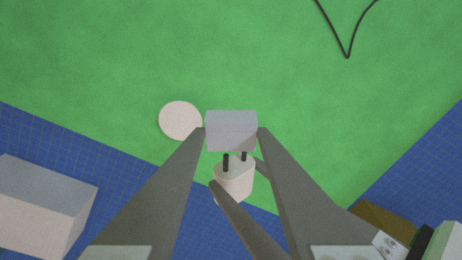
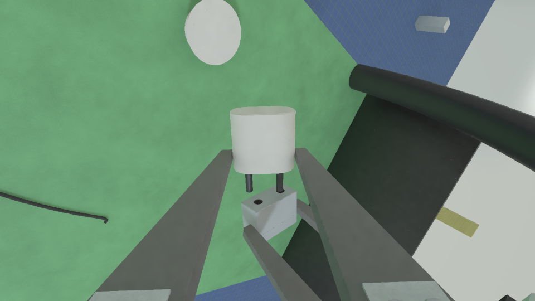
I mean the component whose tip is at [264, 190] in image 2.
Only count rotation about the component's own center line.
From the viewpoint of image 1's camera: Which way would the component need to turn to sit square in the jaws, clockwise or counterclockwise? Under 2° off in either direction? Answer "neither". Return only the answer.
neither
